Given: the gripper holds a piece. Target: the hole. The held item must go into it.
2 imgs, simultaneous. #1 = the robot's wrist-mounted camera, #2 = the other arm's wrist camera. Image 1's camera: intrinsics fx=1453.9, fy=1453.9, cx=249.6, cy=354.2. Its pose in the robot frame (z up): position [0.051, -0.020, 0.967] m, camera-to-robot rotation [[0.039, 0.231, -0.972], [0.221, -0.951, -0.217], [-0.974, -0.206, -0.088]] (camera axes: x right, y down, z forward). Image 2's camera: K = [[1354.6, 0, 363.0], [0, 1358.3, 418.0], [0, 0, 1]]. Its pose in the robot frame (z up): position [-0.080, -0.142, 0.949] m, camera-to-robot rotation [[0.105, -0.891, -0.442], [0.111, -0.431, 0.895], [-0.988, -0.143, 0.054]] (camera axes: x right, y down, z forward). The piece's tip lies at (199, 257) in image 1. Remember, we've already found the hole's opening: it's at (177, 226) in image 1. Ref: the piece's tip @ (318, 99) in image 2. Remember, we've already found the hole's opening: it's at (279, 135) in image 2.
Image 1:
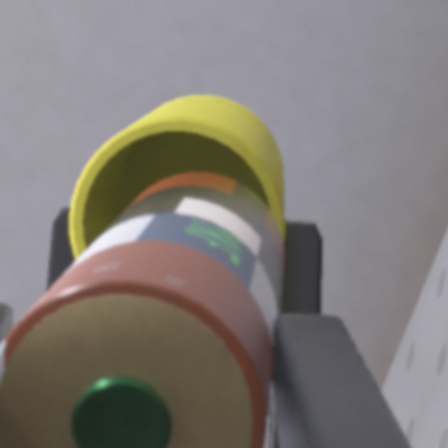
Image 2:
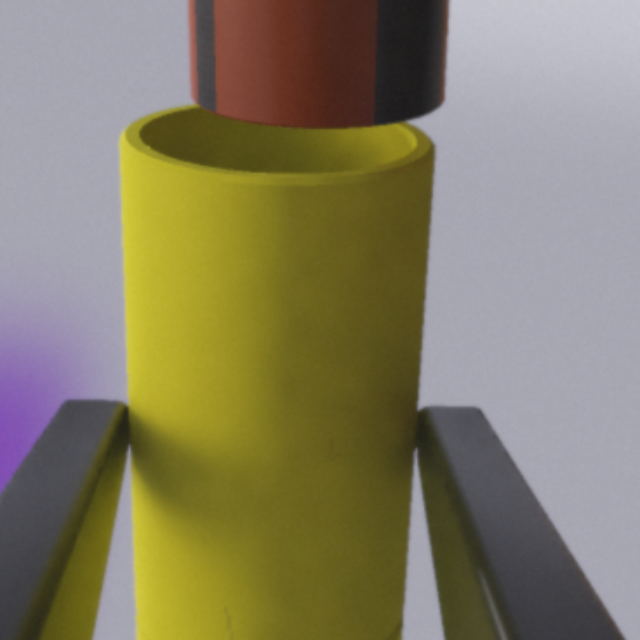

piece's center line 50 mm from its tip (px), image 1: (148, 367)
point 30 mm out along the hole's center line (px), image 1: (153, 271)
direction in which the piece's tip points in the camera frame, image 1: [0.04, -0.23, 0.97]
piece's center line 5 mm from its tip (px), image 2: (318, 28)
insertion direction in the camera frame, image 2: [-0.04, 0.90, 0.44]
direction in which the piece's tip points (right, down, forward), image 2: [-0.02, 0.89, 0.45]
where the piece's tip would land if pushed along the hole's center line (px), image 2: (316, 145)
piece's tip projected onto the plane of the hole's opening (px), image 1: (201, 252)
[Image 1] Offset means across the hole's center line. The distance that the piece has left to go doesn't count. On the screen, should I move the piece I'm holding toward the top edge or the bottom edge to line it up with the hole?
top
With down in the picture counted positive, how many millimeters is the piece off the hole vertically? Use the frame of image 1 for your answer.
2.9 mm
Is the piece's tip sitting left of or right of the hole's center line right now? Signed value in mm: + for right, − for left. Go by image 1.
2.6
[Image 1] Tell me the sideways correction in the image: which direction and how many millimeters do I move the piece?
Left, 2.6 mm
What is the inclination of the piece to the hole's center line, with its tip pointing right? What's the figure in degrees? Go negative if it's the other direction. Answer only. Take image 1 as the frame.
1
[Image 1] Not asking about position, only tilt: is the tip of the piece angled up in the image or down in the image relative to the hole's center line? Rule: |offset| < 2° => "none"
none
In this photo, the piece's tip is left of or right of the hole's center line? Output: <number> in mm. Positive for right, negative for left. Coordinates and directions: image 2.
2.8
